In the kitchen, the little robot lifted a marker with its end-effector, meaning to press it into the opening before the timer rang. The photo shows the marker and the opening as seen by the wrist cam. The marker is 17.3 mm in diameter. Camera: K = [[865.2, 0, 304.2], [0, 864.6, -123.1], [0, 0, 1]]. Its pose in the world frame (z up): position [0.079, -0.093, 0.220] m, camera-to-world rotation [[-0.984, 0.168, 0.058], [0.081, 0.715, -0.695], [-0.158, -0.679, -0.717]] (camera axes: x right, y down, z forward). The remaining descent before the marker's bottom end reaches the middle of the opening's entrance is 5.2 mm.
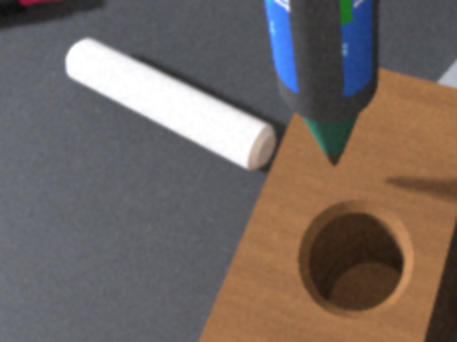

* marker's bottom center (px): [334, 161]
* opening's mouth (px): [355, 256]
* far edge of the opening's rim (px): [341, 211]
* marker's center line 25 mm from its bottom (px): [329, 99]
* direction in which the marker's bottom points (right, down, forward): [0.06, 0.69, 0.73]
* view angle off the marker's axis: 25 deg
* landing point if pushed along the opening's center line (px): [337, 173]
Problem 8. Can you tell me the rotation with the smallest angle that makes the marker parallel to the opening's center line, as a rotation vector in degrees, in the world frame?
[1, 6, 0]
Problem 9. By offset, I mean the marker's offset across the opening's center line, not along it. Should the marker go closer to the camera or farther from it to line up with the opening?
Closer
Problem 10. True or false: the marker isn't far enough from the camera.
False
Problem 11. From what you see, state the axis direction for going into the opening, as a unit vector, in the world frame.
[0.00, 0.00, -1.00]
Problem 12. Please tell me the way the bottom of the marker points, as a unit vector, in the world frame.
[0.10, -0.01, -0.99]
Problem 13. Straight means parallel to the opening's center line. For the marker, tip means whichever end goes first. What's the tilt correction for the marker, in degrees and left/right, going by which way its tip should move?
6° right
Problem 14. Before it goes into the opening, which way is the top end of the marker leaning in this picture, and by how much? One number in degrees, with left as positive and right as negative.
-6°
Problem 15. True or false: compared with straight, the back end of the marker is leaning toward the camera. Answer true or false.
true
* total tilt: 6 deg
